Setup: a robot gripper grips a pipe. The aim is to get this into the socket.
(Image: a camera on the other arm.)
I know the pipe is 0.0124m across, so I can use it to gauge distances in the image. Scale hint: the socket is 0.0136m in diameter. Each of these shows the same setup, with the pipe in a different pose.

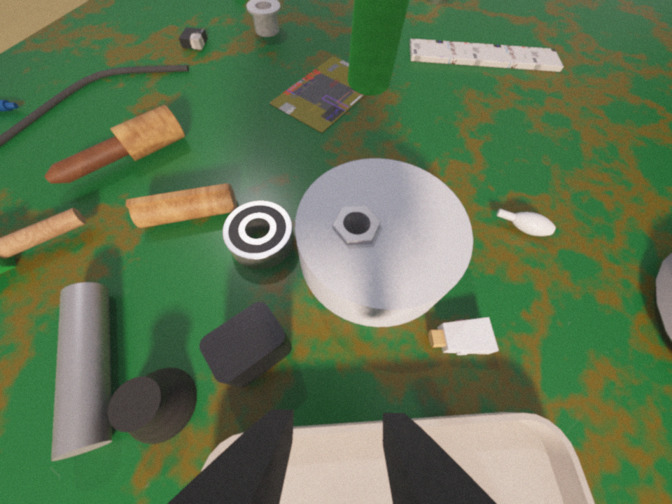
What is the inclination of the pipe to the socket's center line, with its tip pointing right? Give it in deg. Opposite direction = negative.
-1.4
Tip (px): (368, 80)
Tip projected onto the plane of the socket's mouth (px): (350, 216)
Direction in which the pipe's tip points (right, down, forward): [-0.04, 0.38, 0.92]
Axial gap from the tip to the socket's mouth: 69.3 mm

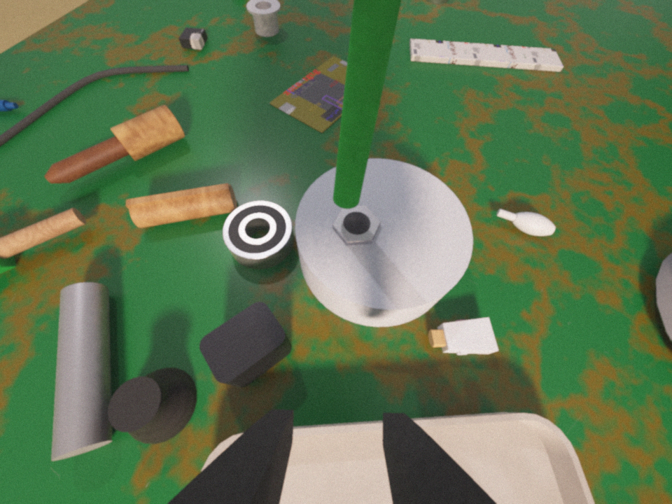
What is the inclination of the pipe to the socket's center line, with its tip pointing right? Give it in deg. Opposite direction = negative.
-2.0
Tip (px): (346, 199)
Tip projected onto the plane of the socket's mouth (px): (344, 214)
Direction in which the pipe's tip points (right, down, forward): [-0.09, 0.58, 0.81]
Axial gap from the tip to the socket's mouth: 12.3 mm

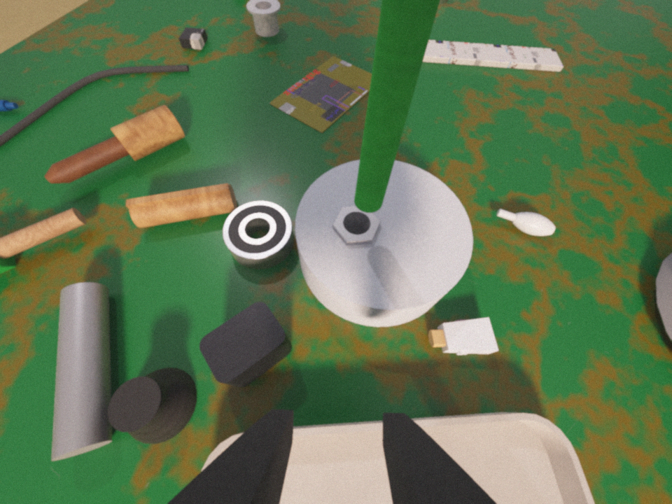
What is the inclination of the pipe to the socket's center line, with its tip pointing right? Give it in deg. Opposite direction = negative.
0.0
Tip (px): (368, 201)
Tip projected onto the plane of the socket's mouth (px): (363, 225)
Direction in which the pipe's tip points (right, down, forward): [-0.03, 0.46, 0.88]
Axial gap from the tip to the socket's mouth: 19.3 mm

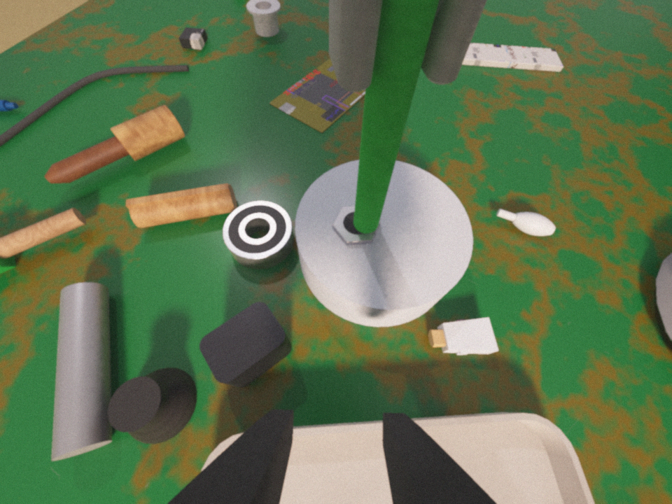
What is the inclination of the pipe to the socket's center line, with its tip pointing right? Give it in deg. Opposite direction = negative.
+1.3
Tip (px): (366, 222)
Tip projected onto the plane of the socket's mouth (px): (365, 223)
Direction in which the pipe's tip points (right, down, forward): [0.01, 0.36, 0.93]
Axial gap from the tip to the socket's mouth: 1.4 mm

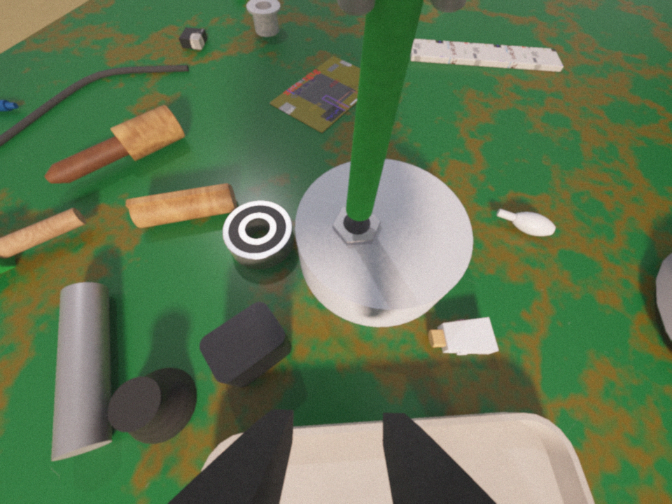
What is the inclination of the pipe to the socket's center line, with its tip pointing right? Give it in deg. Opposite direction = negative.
0.0
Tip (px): (359, 209)
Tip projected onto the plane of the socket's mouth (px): (356, 222)
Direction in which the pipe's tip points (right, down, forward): [-0.03, 0.46, 0.88]
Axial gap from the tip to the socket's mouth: 10.9 mm

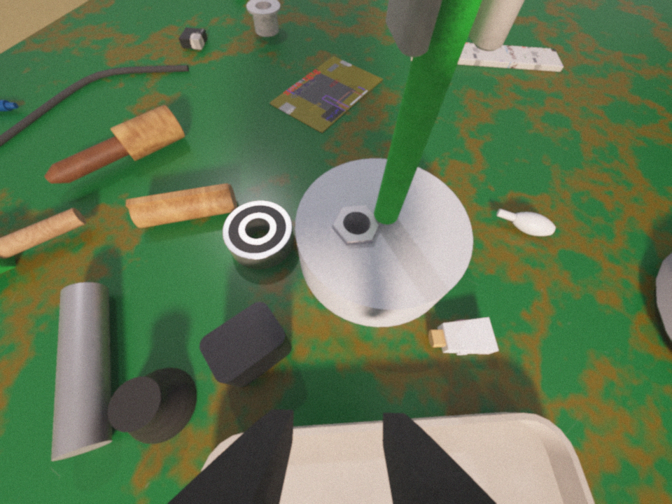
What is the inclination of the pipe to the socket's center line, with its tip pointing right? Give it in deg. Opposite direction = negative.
0.0
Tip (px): (386, 214)
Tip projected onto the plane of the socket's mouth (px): (385, 215)
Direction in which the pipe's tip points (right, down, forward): [-0.03, 0.46, 0.88]
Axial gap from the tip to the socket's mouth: 0.9 mm

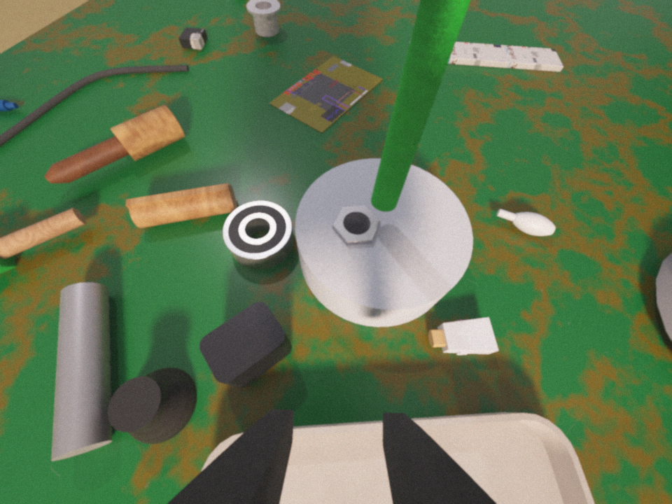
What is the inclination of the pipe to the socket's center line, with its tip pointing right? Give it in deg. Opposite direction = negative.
-1.1
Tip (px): (383, 201)
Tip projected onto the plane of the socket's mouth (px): (379, 215)
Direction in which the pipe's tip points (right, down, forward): [-0.08, 0.56, 0.83]
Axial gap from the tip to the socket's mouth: 11.0 mm

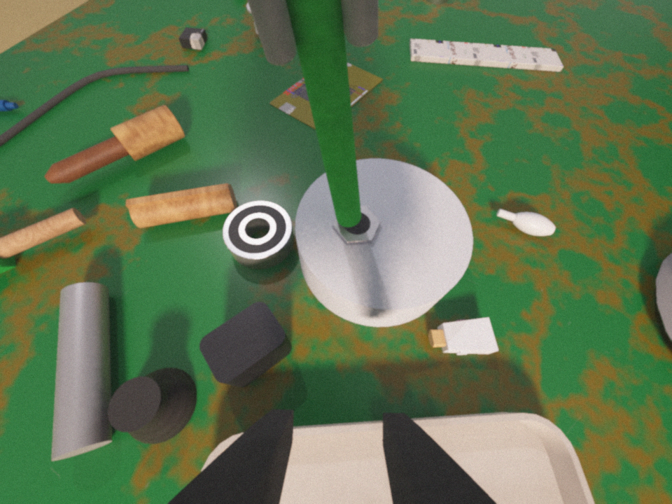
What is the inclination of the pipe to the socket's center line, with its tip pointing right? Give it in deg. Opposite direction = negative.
+9.0
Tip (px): (348, 216)
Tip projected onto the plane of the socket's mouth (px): (348, 219)
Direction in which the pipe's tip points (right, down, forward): [0.13, 0.45, 0.88]
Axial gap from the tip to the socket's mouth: 2.5 mm
